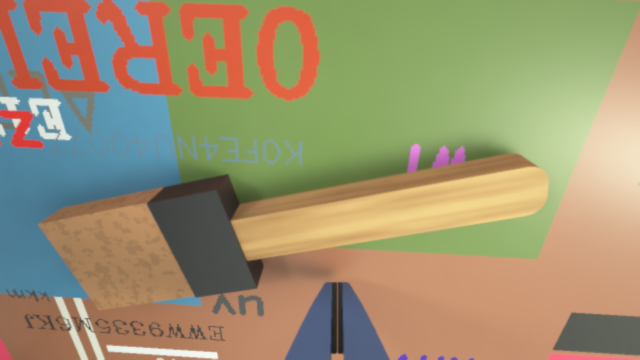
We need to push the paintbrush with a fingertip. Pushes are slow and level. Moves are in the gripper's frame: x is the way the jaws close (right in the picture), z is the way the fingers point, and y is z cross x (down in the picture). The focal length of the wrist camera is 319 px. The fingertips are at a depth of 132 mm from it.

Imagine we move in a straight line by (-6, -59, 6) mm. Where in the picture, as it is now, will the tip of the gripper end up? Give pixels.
(319, 150)

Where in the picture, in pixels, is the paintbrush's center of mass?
(243, 232)

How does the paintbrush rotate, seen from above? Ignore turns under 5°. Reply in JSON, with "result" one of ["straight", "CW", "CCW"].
{"result": "CCW"}

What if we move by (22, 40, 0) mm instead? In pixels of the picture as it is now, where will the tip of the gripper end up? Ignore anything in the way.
(384, 343)

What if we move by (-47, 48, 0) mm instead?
(243, 349)

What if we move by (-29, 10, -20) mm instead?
(260, 343)
